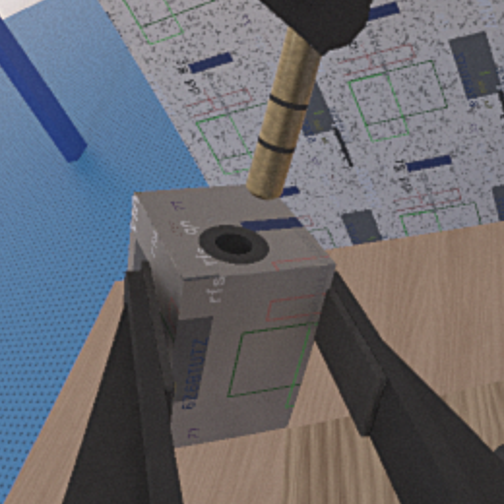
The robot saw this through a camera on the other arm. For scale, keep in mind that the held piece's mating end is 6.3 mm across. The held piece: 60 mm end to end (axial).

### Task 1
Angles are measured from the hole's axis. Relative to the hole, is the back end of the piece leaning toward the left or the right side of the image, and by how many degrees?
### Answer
Toward the right side, 6 degrees

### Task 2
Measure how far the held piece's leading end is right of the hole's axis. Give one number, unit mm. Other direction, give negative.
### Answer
3.2

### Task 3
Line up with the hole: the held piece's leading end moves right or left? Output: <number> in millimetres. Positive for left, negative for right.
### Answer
3.2

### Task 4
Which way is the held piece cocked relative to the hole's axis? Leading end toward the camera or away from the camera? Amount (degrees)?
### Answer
4° toward

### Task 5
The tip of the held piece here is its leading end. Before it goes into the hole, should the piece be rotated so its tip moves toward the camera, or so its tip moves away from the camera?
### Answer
It should be rotated so its tip moves away from the camera.

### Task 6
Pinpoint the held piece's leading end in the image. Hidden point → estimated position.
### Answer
(261, 194)

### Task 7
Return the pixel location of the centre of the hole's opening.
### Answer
(234, 244)

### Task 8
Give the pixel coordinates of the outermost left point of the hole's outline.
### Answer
(215, 240)

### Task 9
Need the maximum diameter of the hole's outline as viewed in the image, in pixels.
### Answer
38

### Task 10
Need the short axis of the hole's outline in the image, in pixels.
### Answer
20

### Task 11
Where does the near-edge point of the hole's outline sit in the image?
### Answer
(232, 254)

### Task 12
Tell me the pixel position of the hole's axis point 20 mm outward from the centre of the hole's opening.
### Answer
(250, 139)

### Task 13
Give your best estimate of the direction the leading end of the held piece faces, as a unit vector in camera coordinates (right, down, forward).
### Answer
[-0.15, 0.85, 0.51]

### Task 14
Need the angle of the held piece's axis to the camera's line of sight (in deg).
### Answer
67

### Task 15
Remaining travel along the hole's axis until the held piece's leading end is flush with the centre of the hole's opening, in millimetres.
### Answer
10.2 mm

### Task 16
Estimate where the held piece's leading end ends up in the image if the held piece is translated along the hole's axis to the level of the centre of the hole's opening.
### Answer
(252, 245)

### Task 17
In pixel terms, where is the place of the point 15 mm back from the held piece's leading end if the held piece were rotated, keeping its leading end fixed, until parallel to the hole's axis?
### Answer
(275, 111)

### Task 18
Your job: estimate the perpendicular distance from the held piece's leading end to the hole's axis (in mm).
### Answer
3.3
